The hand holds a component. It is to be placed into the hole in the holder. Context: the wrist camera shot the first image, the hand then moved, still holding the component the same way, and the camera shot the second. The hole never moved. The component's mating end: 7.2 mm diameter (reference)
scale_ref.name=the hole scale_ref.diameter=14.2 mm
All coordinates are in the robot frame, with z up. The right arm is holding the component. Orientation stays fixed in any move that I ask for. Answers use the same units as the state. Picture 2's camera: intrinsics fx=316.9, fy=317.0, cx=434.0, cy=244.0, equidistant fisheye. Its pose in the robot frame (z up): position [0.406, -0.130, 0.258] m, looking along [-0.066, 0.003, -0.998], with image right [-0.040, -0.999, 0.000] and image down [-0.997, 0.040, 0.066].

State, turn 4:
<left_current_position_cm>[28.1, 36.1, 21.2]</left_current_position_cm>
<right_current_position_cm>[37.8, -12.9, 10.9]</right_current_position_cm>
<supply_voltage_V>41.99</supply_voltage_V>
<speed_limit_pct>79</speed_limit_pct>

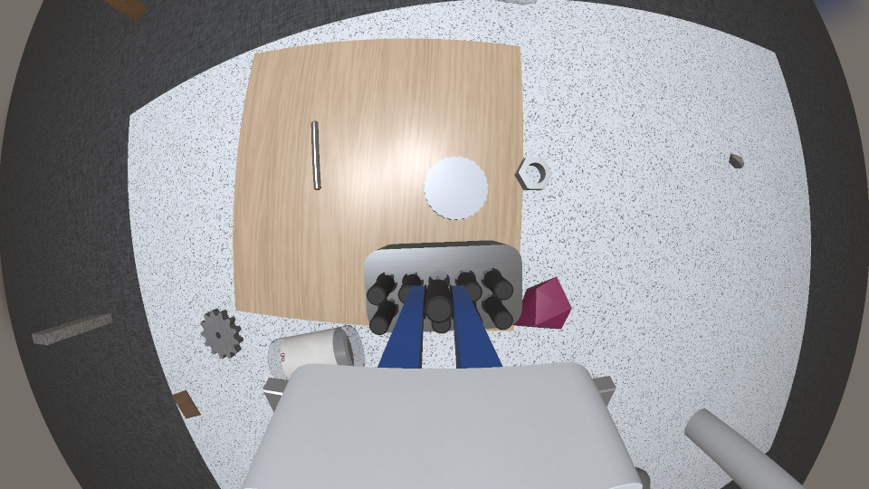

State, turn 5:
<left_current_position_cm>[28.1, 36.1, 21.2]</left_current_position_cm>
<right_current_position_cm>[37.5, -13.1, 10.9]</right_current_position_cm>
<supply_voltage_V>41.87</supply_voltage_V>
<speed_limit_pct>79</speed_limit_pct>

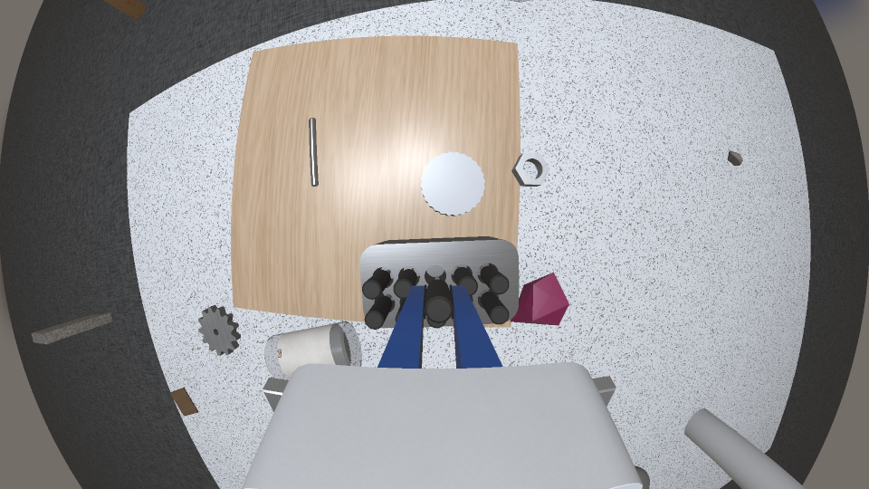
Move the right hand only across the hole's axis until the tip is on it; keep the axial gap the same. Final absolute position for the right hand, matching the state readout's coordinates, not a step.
[37.4, -13.0, 10.9]
